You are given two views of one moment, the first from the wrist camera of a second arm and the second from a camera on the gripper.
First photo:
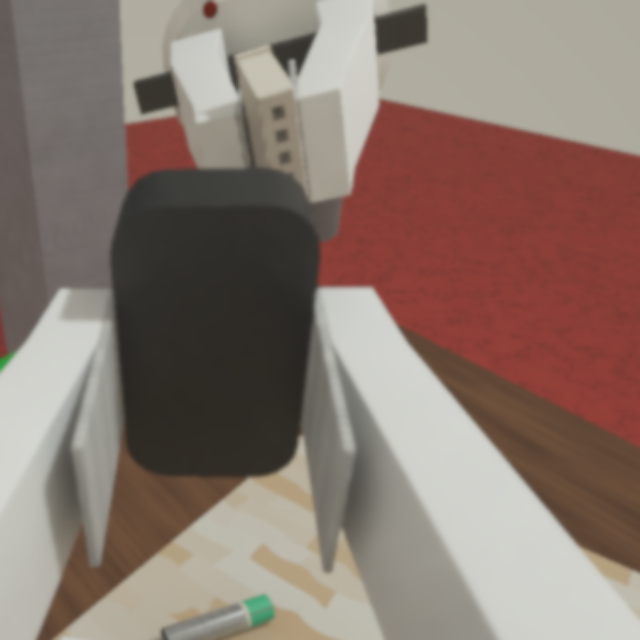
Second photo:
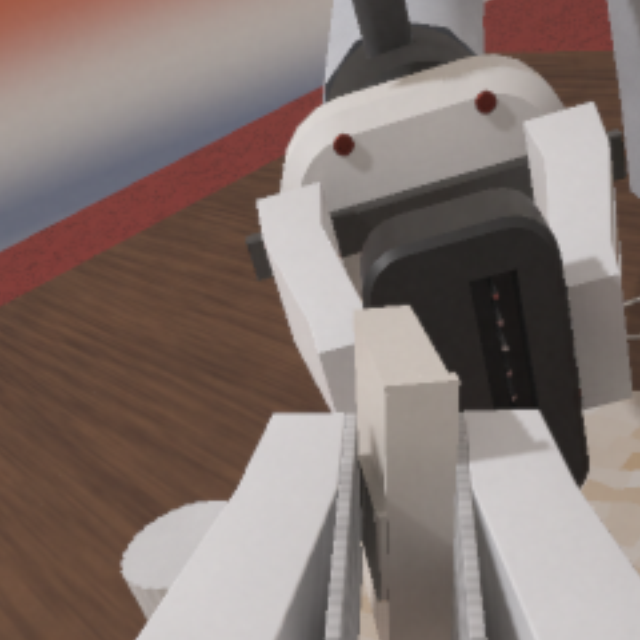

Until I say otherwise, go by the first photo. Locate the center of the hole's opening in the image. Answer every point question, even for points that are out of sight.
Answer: [186, 315]

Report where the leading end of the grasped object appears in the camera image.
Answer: [289, 189]

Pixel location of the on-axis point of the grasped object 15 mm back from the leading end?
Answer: [275, 161]

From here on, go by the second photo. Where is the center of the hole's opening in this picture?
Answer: [513, 389]

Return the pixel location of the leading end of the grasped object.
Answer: [384, 449]

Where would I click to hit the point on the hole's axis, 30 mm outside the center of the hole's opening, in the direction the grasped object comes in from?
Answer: [545, 488]

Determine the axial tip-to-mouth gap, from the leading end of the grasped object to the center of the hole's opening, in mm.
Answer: 30

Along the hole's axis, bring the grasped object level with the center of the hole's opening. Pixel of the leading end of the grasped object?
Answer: [376, 356]

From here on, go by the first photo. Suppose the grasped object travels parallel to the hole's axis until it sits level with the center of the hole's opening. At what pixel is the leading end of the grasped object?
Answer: [303, 256]

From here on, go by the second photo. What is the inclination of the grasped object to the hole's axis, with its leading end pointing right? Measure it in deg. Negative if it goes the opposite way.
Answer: -7

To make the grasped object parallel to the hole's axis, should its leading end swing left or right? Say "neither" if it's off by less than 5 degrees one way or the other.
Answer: Right

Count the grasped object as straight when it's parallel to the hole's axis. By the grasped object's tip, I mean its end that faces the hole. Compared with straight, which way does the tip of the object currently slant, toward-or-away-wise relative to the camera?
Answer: Away from the camera

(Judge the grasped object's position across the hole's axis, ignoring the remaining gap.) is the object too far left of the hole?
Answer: yes

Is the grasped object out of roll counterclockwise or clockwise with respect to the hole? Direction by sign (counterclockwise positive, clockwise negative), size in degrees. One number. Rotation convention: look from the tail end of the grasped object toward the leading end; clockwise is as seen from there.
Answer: -13

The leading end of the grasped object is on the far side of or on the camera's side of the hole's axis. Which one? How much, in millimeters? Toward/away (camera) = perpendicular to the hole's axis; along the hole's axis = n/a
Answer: 11 mm to the camera's side

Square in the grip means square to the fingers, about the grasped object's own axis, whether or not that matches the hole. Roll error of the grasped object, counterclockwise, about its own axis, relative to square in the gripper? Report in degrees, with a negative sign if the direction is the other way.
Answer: 0
